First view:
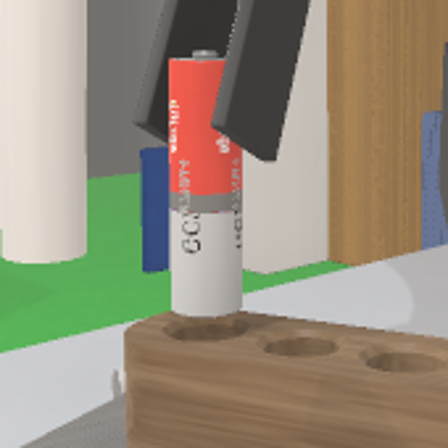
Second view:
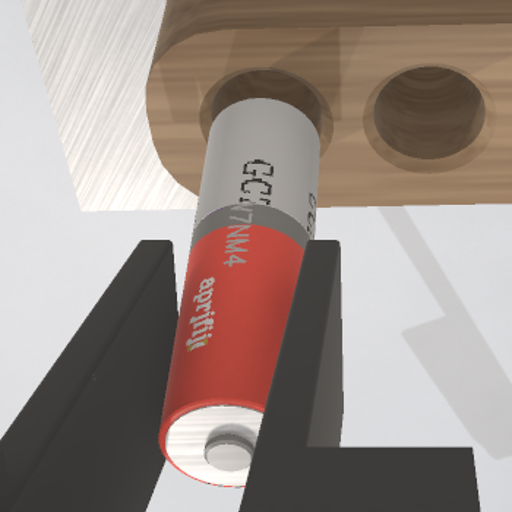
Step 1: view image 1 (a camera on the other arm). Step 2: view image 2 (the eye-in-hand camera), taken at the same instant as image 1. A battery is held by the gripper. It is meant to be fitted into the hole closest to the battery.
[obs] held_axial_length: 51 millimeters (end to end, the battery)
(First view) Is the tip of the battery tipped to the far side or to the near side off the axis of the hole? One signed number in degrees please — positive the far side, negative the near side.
0
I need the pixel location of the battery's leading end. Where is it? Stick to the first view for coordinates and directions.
(207, 308)
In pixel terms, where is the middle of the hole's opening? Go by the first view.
(206, 328)
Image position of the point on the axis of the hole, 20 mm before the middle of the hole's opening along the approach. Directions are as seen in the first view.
(205, 230)
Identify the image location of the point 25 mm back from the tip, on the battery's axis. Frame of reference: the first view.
(206, 185)
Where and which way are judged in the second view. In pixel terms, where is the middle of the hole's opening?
(266, 124)
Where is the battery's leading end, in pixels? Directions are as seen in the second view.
(264, 142)
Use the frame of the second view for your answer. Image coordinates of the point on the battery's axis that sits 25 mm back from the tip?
(249, 275)
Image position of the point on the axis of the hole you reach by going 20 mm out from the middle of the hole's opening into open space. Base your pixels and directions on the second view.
(254, 224)
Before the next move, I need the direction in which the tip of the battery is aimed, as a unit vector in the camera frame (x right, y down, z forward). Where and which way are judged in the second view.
[-0.01, -0.73, 0.68]
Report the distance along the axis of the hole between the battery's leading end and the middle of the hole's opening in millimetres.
4.1 mm
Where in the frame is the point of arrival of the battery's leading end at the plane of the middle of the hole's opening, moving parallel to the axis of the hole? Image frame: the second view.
(267, 123)
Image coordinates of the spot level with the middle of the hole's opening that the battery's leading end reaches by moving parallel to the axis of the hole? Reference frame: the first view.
(207, 328)
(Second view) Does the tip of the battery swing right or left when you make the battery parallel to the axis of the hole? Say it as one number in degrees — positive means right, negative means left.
0
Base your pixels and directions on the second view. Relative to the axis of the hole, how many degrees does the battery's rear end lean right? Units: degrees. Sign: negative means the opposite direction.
0
